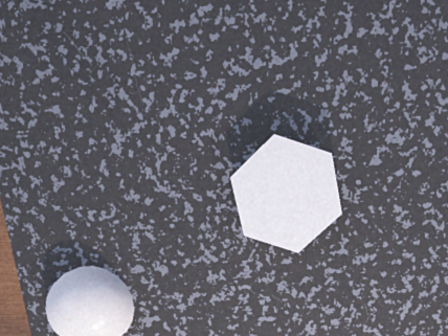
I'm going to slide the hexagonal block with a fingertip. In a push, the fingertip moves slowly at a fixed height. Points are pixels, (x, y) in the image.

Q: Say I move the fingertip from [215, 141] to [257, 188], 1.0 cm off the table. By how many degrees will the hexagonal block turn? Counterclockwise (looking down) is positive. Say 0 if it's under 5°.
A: 16
